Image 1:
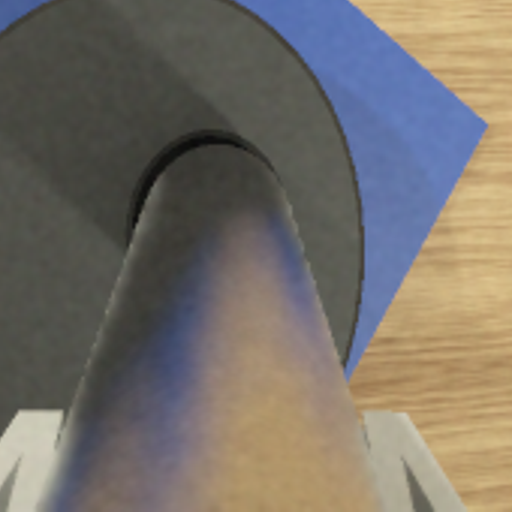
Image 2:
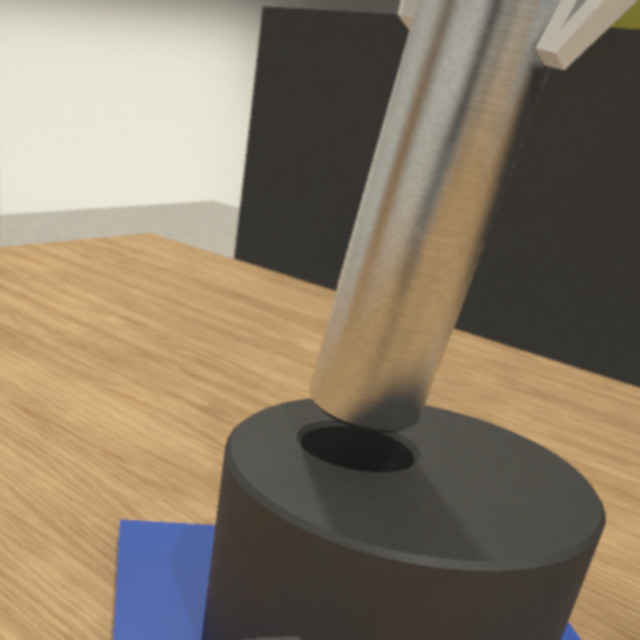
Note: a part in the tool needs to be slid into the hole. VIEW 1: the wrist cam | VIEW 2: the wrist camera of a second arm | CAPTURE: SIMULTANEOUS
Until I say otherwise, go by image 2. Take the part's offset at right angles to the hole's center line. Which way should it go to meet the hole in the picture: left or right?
Right
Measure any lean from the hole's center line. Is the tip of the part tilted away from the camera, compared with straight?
Yes
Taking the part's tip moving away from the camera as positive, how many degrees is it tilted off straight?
4°
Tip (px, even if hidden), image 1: (216, 233)
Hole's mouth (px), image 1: (208, 225)
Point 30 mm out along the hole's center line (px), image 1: (226, 268)
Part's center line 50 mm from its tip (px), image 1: (214, 326)
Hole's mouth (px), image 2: (358, 444)
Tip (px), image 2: (362, 407)
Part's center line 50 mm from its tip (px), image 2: (422, 223)
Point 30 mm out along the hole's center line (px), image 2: (379, 340)
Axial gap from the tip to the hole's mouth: 11 mm
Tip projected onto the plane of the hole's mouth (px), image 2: (354, 444)
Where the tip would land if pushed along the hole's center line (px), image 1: (210, 220)
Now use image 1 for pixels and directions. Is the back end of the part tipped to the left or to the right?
left
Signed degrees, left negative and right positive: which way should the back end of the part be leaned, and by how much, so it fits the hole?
+7°
